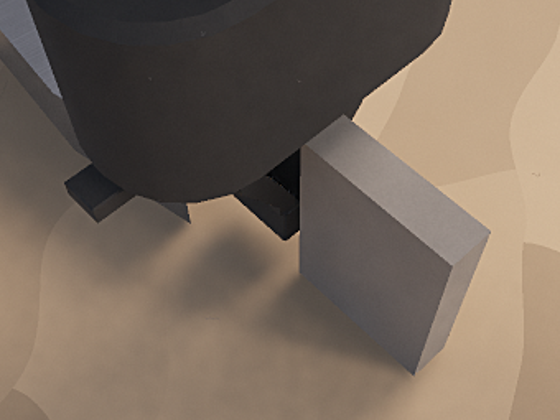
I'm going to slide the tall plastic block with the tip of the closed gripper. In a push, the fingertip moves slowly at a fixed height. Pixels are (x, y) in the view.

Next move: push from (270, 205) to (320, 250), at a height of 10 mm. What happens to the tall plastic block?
It slides along with almost no turn.
